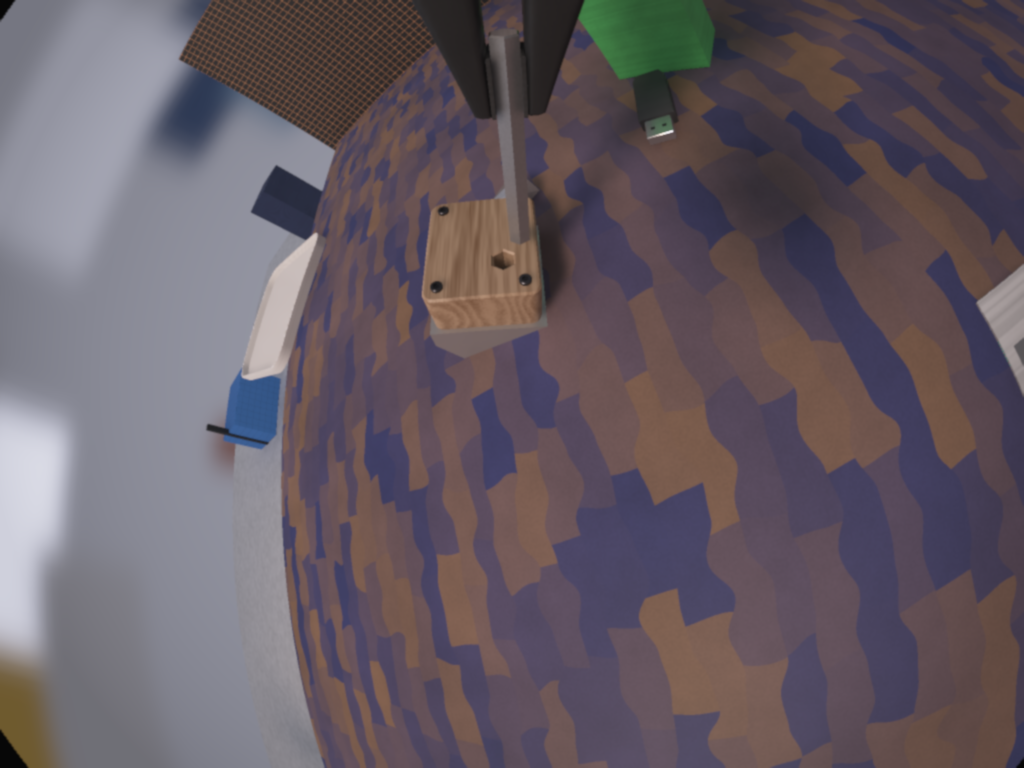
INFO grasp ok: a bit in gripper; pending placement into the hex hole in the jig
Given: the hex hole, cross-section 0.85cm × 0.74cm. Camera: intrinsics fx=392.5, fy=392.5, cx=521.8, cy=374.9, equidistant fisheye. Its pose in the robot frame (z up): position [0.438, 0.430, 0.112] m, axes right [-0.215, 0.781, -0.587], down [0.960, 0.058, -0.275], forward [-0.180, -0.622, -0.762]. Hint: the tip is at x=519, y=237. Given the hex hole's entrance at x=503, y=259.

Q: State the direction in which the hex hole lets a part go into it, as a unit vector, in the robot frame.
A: [0.18, -0.52, -0.83]
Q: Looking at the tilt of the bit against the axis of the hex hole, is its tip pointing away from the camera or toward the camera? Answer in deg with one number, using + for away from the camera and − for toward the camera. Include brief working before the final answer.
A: If it were straight, the bit would be seen about 42° from end-on
It's seen about 42° from end-on
Its back end leans 42 - 42 = 0°
Answer: 0
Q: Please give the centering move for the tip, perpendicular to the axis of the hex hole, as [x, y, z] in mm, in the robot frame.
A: [5.5, -3.8, 3.5]
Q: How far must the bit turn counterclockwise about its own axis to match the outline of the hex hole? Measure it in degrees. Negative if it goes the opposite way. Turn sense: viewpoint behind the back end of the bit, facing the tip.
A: 0
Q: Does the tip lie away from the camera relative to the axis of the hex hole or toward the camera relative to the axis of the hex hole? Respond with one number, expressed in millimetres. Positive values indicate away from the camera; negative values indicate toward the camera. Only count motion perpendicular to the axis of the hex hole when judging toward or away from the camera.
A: +3.7
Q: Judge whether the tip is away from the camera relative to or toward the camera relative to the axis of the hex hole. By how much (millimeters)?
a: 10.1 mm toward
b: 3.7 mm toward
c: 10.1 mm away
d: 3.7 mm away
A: d
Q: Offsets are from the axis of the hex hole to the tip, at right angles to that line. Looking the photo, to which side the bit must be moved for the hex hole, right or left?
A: Left
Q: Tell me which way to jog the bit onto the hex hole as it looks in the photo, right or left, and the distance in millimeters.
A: Left, 6.6 millimeters
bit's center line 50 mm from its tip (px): x=510, y=112
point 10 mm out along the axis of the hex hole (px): x=500, y=240
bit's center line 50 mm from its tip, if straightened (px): x=510, y=112
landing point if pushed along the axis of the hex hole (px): x=520, y=249
